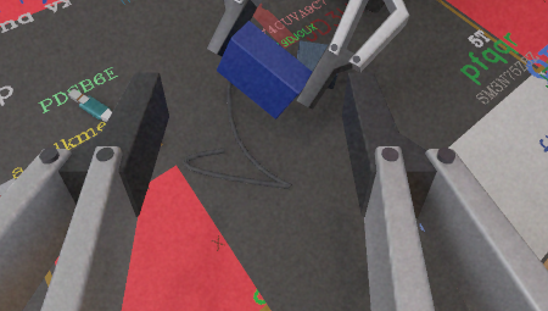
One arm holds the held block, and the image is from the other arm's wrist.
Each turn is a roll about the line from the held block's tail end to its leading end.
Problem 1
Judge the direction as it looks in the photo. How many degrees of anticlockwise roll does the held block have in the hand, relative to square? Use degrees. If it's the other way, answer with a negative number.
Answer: -15
